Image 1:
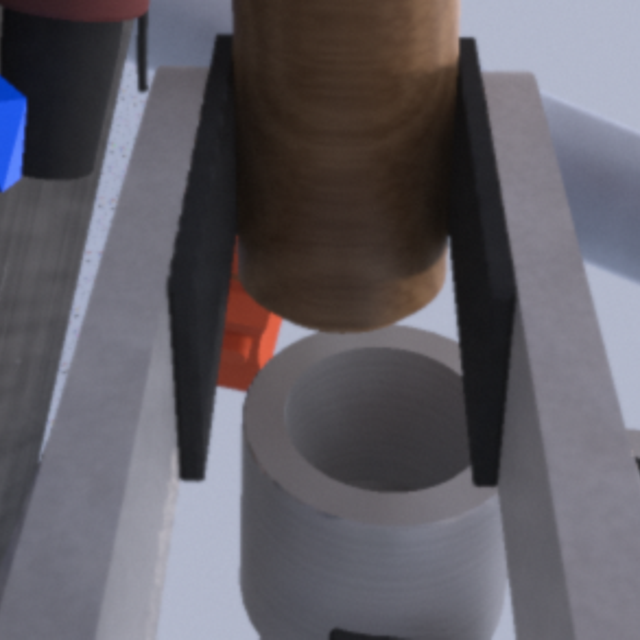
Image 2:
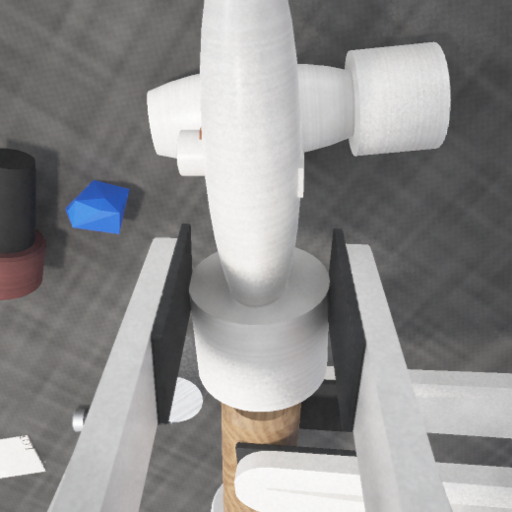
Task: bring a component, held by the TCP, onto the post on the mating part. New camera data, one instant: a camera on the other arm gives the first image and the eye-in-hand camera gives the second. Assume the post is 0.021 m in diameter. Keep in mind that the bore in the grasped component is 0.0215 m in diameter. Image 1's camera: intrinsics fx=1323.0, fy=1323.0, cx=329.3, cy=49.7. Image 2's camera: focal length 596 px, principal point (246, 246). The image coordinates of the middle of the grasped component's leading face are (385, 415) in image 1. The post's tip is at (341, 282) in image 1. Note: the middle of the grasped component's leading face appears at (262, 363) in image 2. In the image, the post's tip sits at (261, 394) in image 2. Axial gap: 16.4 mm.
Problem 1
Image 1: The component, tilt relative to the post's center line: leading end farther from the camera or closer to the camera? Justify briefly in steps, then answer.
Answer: Leading end at (385, 415)
30 mm back along its center line: (369, 608)
If it were straight, that would be at (378, 622)
The difference has a component of 13.1 px farther from the camera
At about 6.92 px/mm, that's 13.1 / 6.92 = 1.9 mm
Its tail end leans asin(1.9 / 30) = 4° that way, so its leading end points closer to the camera
So: closer
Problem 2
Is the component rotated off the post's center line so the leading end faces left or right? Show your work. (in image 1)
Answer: Leading end at (385, 415)
30 mm back along its center line: (369, 608)
If it were straight, that would be at (378, 622)
The difference has a component of 9.1 px left
At about 8.63 px/mm, that's 9.1 / 8.63 = 1.1 mm
Its tail end leans asin(1.1 / 30) = 2° that way, so its leading end points right
So: right
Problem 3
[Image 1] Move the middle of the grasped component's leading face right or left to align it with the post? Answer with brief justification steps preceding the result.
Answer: Leading end at (385, 415), post at (341, 282)
Gap along the axis ≈ 16.4 mm
Pushed straight on, it lands at (389, 285)
Its miss has a component of 48.1 px right
Scale that way ≈ 9.91 px/mm
Offset = 48.1 / 9.91 = 4.9 mm
So: left
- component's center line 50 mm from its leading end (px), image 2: (253, 171)
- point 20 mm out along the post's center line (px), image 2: (263, 338)
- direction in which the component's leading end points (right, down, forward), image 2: [0.05, 0.85, 0.53]
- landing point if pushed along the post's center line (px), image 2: (260, 409)
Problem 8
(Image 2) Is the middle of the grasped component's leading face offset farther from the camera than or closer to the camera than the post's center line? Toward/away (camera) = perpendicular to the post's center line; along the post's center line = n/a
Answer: closer
